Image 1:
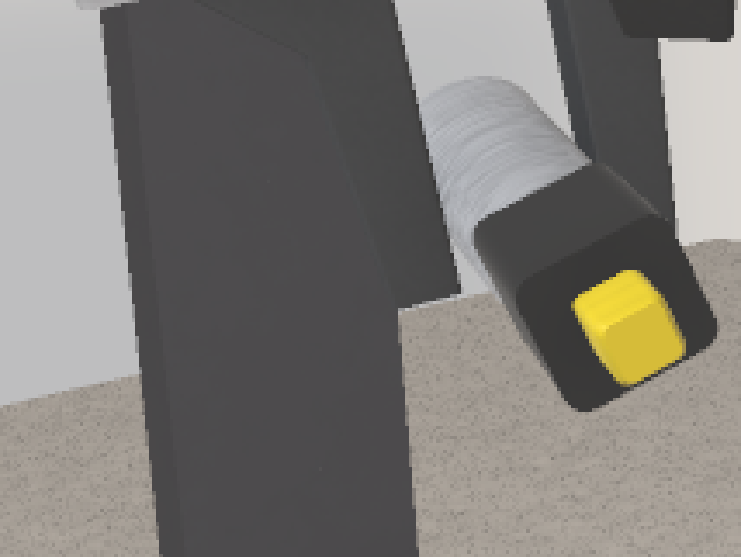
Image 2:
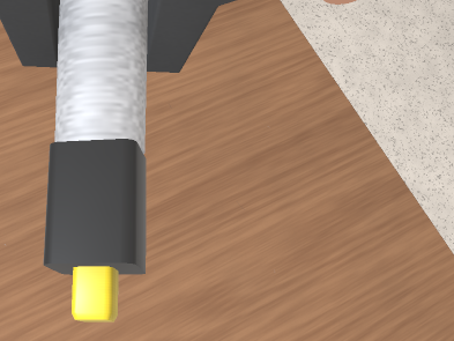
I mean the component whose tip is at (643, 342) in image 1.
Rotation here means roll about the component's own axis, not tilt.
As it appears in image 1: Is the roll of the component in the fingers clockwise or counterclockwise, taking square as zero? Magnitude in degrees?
14° counterclockwise
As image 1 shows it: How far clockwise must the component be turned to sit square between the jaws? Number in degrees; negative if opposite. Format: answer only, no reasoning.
+14
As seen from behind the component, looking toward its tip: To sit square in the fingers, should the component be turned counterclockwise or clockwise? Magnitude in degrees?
14° counterclockwise
